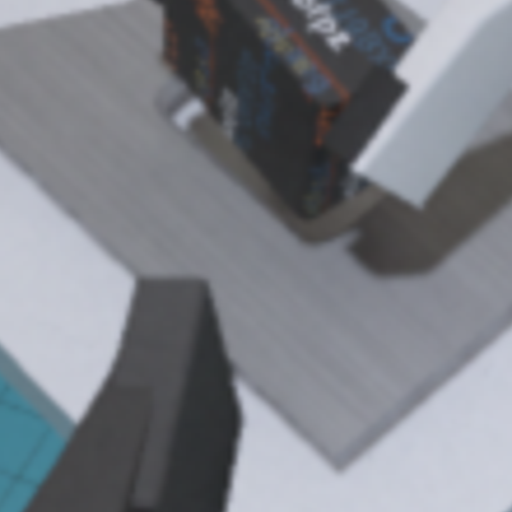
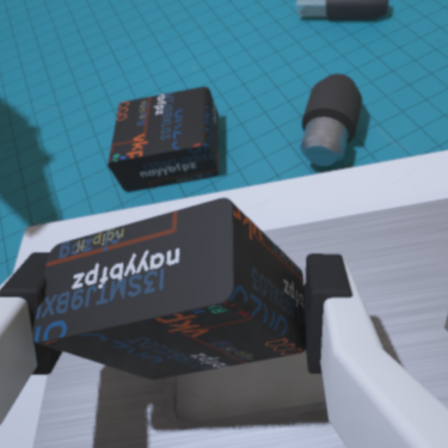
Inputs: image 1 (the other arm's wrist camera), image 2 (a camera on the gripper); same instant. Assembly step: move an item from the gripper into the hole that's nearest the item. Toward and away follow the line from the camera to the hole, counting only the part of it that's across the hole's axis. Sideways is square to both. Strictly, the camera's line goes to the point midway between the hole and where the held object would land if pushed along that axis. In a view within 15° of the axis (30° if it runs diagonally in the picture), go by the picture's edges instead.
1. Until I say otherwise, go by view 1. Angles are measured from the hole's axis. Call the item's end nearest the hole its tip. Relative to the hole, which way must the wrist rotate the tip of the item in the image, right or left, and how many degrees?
Right, 12 degrees

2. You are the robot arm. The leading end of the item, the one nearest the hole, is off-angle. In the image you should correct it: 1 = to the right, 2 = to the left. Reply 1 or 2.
1

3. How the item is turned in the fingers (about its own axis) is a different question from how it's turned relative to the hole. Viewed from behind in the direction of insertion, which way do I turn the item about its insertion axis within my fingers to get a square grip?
Clockwise

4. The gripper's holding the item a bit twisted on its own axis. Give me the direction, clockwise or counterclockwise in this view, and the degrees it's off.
Counterclockwise, 4°

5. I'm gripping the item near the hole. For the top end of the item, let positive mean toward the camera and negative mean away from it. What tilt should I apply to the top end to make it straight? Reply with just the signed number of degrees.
-9

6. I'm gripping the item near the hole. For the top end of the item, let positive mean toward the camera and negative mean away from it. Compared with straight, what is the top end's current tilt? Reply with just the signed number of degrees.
9

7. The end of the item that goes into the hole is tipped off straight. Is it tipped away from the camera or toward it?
away

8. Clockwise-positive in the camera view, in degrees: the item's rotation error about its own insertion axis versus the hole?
4°

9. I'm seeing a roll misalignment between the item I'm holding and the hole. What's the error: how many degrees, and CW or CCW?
4° CW

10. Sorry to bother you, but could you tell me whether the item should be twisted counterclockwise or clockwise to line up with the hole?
Counterclockwise

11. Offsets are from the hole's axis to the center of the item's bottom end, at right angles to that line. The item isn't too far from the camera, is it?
No, it isn't.

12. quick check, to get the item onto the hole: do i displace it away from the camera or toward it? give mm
away from the camera, 6.3 mm

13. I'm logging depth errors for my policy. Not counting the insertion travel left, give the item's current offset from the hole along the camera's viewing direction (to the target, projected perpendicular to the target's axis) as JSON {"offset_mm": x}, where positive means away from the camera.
{"offset_mm": -6.3}
